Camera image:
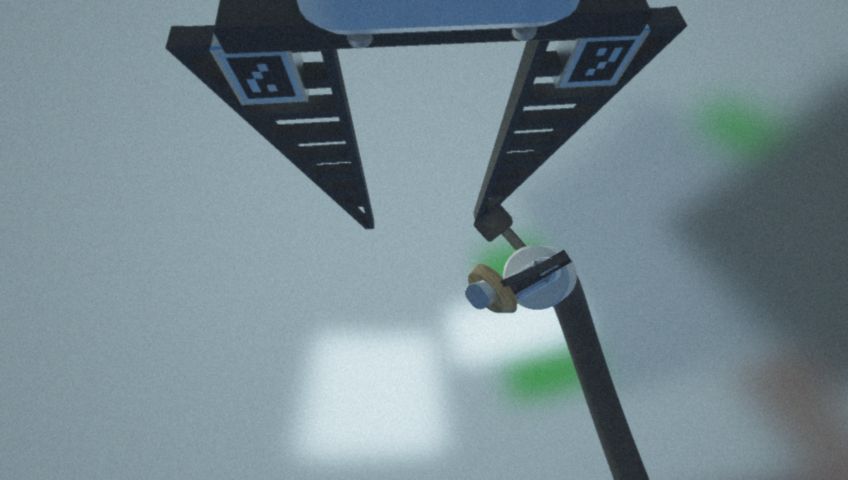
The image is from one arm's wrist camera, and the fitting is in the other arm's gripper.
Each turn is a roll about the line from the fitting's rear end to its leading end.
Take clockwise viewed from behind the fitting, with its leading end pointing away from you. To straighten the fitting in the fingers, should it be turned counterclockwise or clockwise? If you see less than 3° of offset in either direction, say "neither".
Counterclockwise
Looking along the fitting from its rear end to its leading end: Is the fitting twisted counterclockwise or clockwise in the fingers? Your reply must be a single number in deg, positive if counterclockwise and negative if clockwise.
-9
